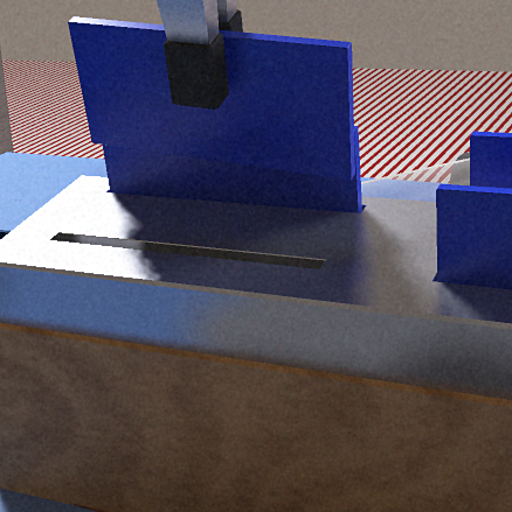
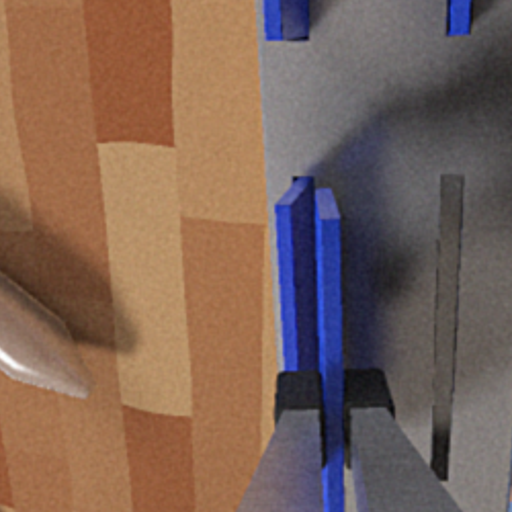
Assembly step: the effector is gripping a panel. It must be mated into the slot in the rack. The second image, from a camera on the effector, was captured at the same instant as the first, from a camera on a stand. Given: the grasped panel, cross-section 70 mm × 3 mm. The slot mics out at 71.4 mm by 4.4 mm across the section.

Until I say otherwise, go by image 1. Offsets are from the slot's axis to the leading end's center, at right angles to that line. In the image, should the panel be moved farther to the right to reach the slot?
No
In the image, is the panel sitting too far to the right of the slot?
Yes
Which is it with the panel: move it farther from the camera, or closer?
Move it closer to the camera, 20.7 mm.
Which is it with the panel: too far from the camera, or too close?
Too far from the camera, 20.7 mm.
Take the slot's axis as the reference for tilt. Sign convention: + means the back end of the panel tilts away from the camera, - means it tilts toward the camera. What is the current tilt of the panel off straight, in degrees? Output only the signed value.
-12
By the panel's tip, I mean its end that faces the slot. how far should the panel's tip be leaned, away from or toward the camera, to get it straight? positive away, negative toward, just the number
-12°
